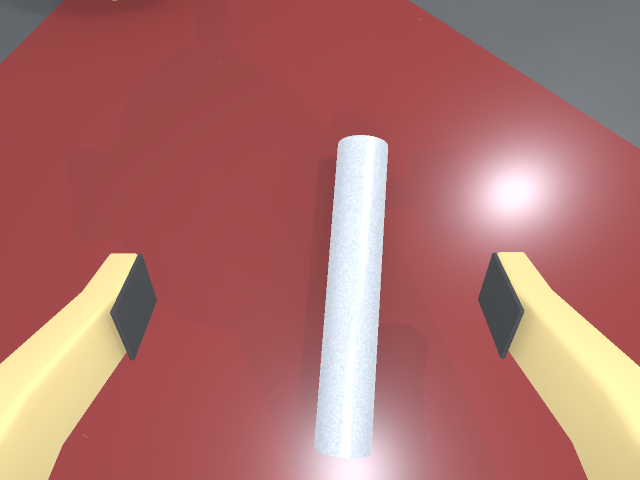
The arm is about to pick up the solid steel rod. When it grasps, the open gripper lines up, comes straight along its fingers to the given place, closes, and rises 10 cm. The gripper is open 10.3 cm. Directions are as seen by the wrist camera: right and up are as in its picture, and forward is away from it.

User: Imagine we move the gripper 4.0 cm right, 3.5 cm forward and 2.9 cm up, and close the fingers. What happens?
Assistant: It swings in the fingers, since they grip too far from its center of mass.

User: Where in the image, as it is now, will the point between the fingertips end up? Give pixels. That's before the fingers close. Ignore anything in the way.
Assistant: (421, 195)

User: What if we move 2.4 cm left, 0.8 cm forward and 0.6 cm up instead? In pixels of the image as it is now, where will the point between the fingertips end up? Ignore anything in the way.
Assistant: (245, 255)

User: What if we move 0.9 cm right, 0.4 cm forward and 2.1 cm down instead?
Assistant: (346, 342)

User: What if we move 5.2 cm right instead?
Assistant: (488, 277)

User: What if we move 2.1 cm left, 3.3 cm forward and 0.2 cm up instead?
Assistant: (263, 264)

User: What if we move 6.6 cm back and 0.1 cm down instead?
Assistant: (315, 318)
